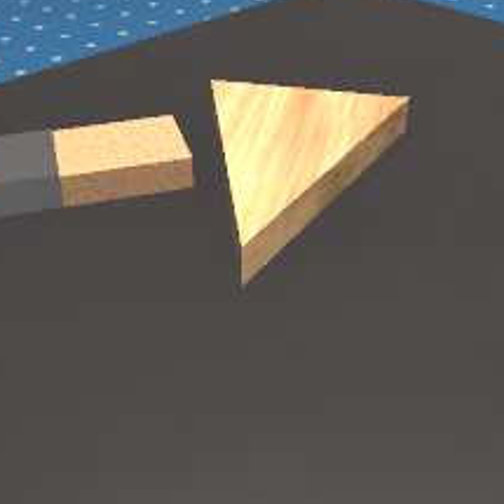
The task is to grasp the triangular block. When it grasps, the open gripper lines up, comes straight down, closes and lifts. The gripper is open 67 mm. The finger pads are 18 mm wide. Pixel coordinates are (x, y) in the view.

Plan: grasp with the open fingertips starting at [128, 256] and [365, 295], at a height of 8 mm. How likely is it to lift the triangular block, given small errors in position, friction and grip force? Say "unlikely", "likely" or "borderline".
likely
